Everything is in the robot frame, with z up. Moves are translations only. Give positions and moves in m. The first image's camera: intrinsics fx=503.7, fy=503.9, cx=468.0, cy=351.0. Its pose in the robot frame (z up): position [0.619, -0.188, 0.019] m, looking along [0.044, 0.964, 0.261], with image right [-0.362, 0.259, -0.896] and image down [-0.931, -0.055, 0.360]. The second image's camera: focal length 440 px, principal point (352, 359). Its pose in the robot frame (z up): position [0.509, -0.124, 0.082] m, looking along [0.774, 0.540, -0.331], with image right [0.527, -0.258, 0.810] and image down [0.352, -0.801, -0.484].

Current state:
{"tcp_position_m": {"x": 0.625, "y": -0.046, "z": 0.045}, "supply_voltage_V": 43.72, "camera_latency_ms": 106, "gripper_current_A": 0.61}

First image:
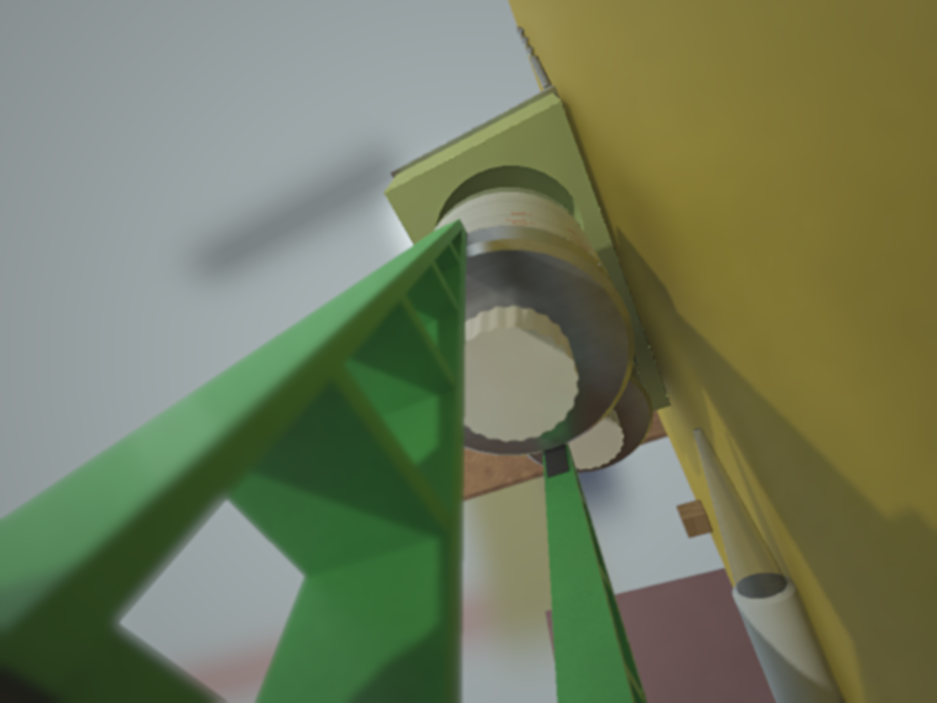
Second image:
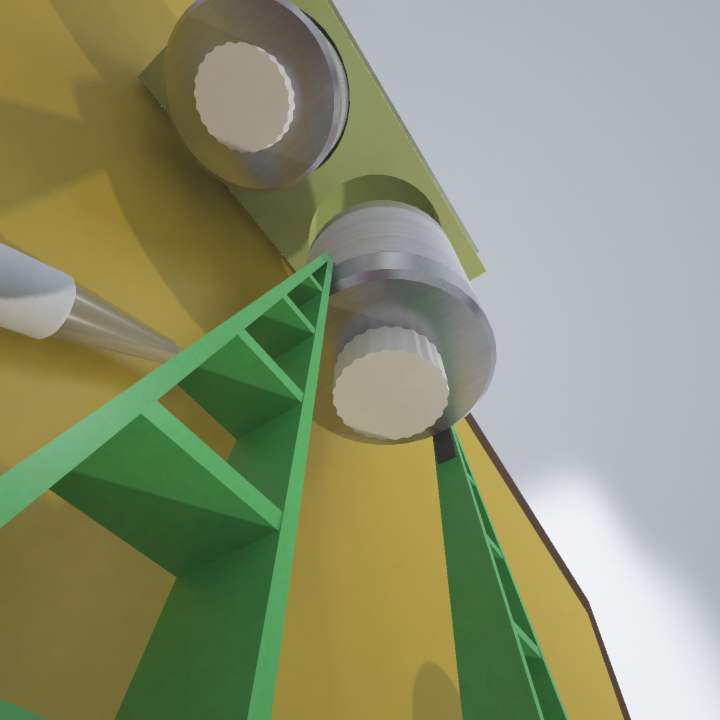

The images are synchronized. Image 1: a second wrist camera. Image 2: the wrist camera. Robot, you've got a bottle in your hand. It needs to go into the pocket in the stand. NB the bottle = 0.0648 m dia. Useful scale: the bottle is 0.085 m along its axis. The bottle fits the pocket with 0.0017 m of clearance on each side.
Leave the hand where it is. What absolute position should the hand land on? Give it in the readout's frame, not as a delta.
{"x": 0.625, "y": -0.046, "z": 0.045}
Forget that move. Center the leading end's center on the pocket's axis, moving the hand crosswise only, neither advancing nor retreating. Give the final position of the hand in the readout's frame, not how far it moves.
{"x": 0.623, "y": -0.045, "z": 0.044}
